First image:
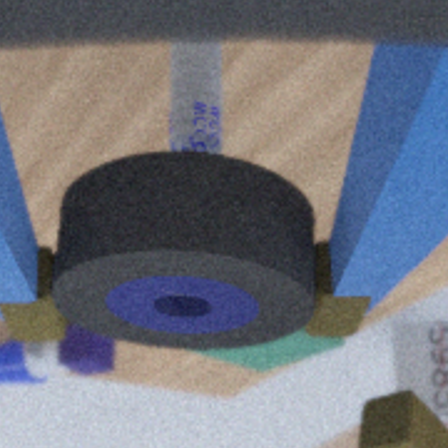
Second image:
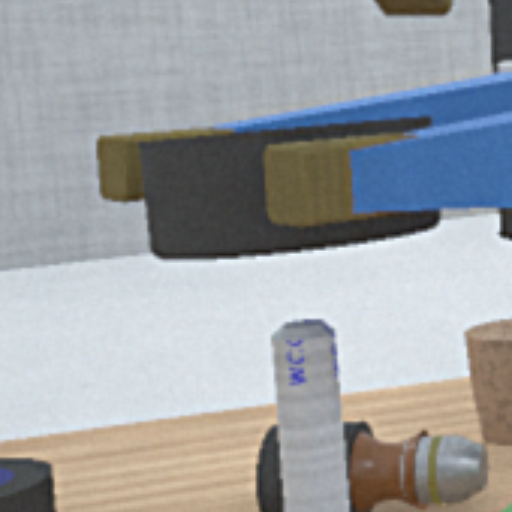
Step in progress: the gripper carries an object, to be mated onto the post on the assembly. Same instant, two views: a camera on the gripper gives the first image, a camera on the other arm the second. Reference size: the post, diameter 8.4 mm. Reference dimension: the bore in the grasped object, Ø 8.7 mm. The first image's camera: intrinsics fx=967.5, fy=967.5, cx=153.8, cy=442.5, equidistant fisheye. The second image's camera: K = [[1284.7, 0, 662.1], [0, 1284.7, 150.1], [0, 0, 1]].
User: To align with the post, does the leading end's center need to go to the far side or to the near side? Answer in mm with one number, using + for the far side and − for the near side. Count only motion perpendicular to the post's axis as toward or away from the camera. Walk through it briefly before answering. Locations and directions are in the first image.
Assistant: The first image: leading end at (187, 212), post at (196, 155)
The second image: leading end at (301, 240), post at (302, 323)
Let g be the gap along the axis, d the offset away from the first image's camera, and s the offset to the right in the first image
s ≈ -1.2 mm
In the first image it looks 8.7 mm out along the axis: 0.86 g + 0.51 d = 8.7
In the second image it looks 0.6 mm across the axis (right is positive): -0.87 d + 0.49 s = 0.6
Solving: g = 10.9 mm, d = -1.4 mm
Answer: 1.4
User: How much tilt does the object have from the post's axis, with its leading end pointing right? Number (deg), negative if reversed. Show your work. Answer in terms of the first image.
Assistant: Leading end at (187, 212)
10 mm back along its center line: (184, 273)
If it were straight, that would be at (187, 273)
The difference has a component of 3.0 px left
At about 6.86 px/mm, that's 3.0 / 6.86 = 0.4 mm
Its rear end leans asin(0.4 / 10) = 2° that way, so its leading end points right
Answer: 2
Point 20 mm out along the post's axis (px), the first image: (195, 271)
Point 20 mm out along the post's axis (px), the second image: (291, 176)
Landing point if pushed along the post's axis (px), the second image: (307, 320)
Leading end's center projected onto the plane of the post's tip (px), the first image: (188, 150)
